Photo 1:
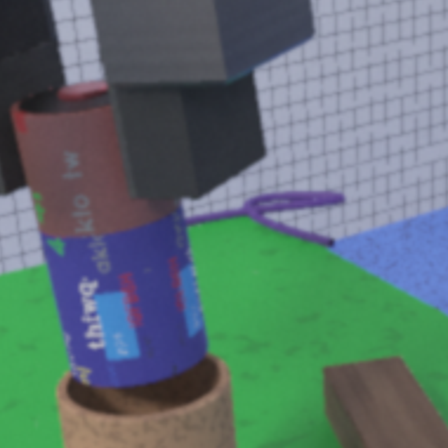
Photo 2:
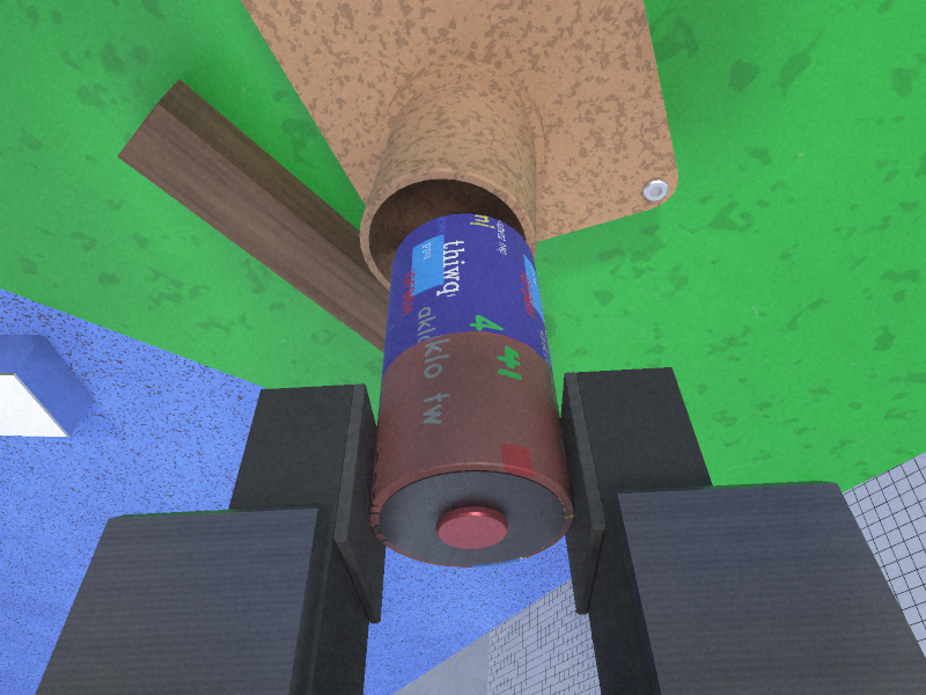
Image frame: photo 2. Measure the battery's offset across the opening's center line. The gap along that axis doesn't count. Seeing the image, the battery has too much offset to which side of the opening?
The right

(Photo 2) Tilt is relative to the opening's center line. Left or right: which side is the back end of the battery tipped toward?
Right

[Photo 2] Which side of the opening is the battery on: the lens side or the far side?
the far side

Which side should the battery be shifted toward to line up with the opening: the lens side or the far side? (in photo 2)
the lens side
